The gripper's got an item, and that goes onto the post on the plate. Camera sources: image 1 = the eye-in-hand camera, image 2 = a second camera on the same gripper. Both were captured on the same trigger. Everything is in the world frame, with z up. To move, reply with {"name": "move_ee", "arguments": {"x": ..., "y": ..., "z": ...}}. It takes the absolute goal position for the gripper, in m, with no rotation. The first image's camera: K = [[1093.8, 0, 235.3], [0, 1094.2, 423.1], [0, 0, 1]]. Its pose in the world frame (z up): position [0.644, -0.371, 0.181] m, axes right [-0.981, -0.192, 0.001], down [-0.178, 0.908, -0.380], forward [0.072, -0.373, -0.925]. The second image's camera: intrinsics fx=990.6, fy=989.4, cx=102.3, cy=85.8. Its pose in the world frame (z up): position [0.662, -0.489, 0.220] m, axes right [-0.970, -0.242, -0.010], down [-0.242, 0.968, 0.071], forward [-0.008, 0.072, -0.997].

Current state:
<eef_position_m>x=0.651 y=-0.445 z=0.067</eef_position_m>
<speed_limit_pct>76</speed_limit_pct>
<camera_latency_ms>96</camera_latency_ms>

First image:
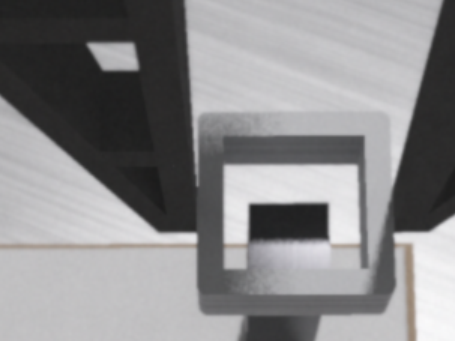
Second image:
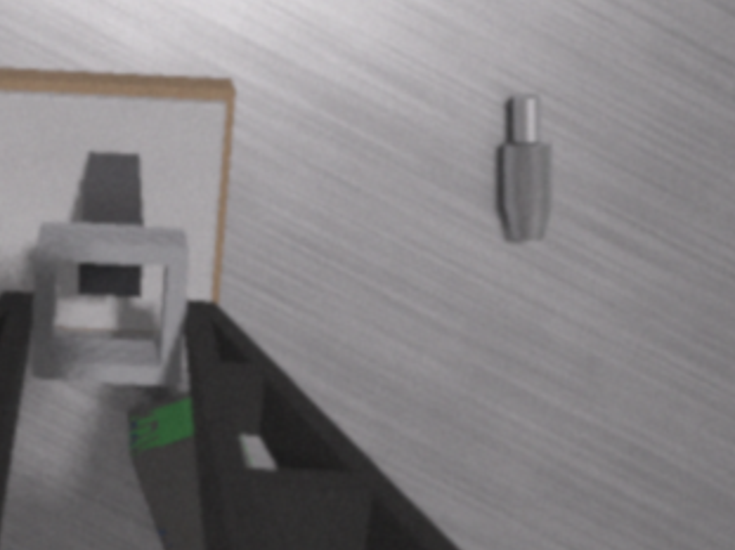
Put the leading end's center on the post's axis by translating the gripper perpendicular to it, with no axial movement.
{"name": "move_ee", "arguments": {"x": 0.651, "y": -0.446, "z": 0.067}}
